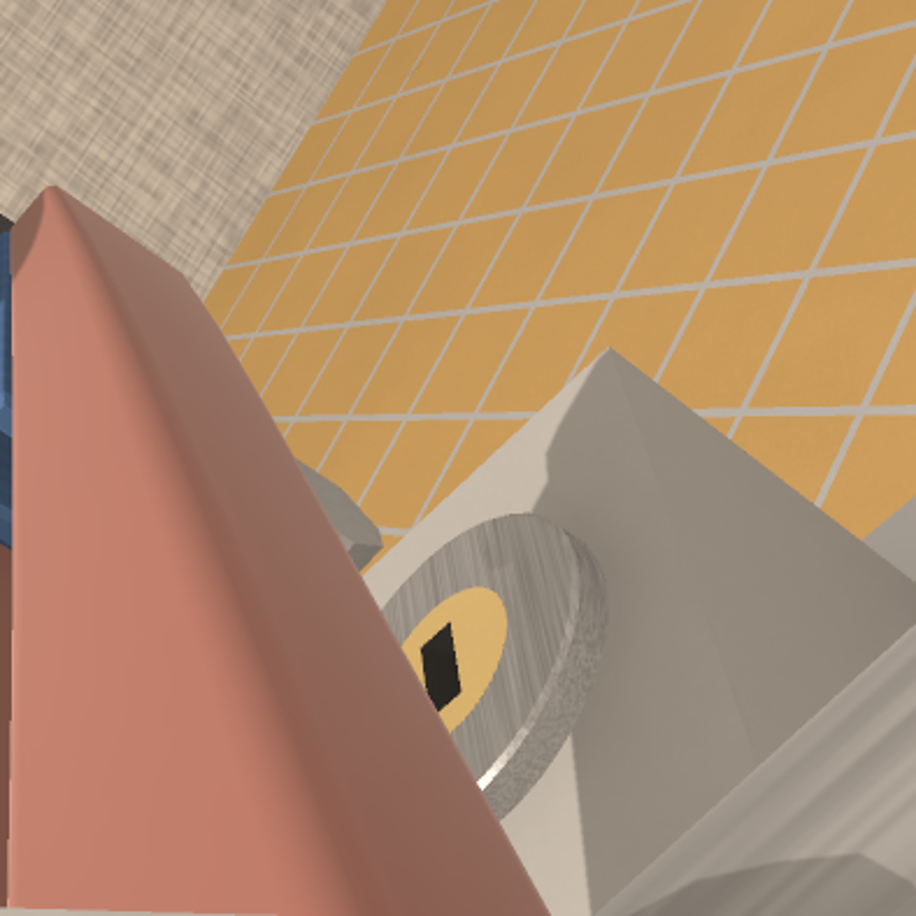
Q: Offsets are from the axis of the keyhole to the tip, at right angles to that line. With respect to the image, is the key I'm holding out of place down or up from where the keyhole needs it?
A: up
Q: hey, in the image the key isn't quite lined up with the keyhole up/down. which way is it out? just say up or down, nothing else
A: up
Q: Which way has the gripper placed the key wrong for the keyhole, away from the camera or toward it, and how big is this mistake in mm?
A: Away from the camera, 2 mm.
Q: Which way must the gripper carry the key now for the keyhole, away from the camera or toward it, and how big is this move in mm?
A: Toward the camera, 2 mm.
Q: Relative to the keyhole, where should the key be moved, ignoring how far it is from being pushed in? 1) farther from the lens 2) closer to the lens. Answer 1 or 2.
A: 2
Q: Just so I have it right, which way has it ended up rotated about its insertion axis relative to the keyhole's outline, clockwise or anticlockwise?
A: Anticlockwise
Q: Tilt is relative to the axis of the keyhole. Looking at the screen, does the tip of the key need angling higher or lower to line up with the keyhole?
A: Lower
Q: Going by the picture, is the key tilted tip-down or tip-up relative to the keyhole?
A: tip-up
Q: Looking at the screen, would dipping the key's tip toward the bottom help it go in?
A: Yes
